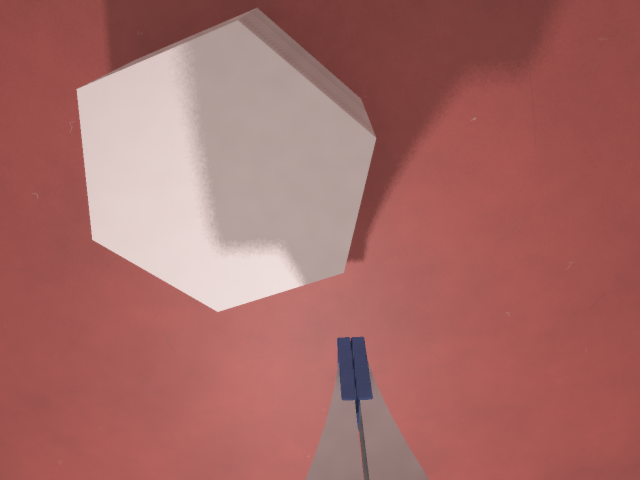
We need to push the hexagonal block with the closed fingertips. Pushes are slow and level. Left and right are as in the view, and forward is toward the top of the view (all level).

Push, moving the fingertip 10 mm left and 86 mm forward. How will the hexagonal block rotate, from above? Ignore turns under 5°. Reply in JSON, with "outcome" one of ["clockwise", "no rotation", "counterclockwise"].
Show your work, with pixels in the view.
The push goes from (350, 352) to (325, 128).
In the view, it goes mostly up.
The center of mass is at (236, 163). Projected to the push's height, it's at (231, 178).
The push's line passes right of the center of mass.
Pushing up, right of the center of mass, turns it counterclockwise.
Answer: {"outcome": "counterclockwise"}
